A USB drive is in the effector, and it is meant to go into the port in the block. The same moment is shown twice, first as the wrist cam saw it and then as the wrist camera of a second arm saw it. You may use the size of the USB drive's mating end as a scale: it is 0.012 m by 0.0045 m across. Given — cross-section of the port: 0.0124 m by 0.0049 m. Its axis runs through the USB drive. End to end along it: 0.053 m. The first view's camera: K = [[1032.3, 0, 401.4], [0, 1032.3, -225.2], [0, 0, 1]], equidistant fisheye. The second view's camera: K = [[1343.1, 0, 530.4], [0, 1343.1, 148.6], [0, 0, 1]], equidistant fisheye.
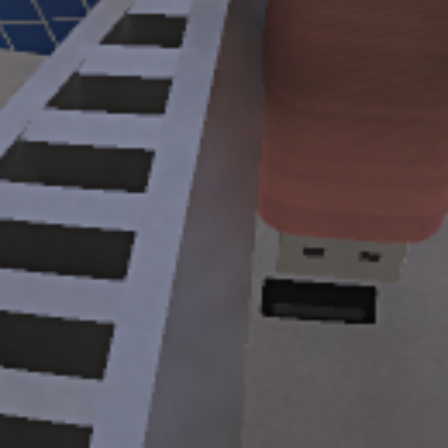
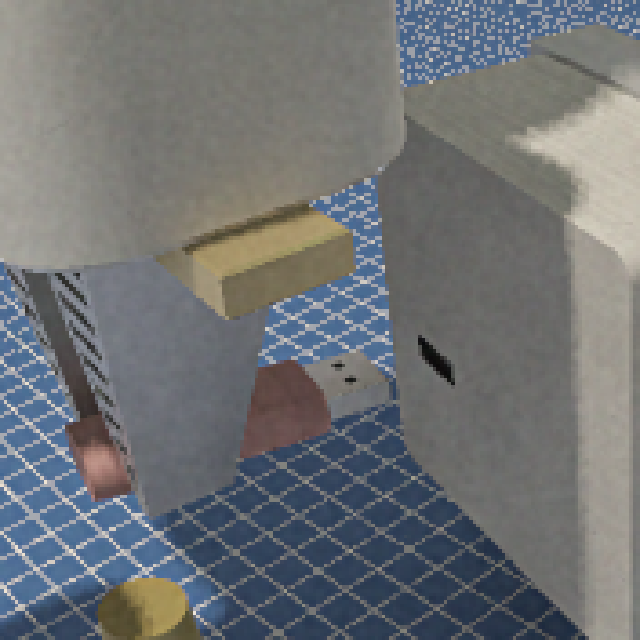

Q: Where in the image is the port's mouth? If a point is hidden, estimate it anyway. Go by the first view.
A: (319, 301)
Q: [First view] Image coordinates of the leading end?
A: (337, 259)
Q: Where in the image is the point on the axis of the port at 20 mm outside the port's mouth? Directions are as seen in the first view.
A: (332, 210)
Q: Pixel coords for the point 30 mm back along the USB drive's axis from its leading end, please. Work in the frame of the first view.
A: (373, 88)
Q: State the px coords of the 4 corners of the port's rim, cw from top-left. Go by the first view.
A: (263, 277), (376, 286), (376, 325), (260, 316)
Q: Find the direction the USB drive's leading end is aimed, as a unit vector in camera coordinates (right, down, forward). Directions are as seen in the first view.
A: [-0.14, 0.80, 0.59]
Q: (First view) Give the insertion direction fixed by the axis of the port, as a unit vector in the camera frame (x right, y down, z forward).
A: [-0.12, 0.81, 0.57]
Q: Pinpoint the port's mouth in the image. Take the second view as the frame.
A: (435, 360)
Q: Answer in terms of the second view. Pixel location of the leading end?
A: (375, 374)
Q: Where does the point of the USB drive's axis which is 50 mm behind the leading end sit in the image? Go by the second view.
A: (95, 458)
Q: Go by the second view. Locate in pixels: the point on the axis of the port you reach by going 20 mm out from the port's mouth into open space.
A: (331, 396)
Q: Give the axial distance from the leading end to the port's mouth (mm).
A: 11.1 mm
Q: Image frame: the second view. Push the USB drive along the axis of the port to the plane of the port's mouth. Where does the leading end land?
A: (432, 355)
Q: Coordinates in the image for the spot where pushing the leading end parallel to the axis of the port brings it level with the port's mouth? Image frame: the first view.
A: (329, 305)
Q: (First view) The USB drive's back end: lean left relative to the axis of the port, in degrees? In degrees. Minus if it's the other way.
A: -1
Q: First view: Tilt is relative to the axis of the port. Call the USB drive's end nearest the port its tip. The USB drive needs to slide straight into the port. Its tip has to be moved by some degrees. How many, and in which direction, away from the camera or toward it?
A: 2 degrees, toward the camera.
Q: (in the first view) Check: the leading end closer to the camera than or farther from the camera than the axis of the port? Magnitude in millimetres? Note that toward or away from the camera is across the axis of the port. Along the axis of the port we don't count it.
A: Closer, 0.3 mm
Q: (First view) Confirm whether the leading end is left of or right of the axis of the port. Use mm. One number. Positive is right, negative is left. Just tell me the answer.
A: 1.2
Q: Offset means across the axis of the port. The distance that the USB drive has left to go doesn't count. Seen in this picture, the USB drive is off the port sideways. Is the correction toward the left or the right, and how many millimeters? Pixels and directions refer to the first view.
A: Toward the left, 1.2 mm
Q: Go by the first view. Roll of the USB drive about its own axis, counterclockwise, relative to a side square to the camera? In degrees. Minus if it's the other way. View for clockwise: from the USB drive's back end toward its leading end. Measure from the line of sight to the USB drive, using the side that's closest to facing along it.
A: 8
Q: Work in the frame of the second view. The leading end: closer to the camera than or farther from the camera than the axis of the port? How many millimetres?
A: Farther, 0.7 mm
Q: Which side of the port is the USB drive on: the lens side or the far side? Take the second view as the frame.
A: the far side
